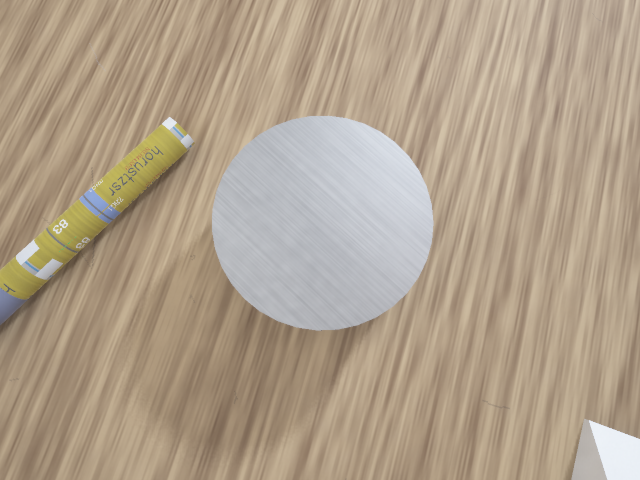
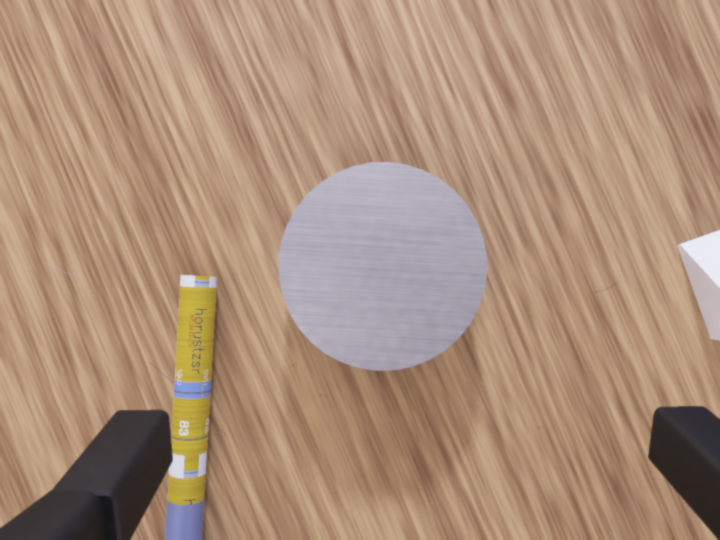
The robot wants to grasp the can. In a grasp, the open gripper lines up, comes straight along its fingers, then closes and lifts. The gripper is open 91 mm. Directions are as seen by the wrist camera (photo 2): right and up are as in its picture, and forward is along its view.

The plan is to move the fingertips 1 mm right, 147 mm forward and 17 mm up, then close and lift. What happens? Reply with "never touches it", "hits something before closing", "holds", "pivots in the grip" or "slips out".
holds

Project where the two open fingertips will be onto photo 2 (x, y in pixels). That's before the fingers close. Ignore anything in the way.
(280, 304) and (486, 303)

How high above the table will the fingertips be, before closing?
15 mm

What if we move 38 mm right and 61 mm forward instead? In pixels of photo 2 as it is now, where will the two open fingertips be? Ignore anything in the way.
(367, 377) and (676, 375)

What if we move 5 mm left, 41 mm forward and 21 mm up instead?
(203, 312) and (553, 310)

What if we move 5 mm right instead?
(198, 436) and (676, 433)

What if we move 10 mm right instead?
(225, 436) and (703, 433)

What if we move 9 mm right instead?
(219, 436) and (697, 433)
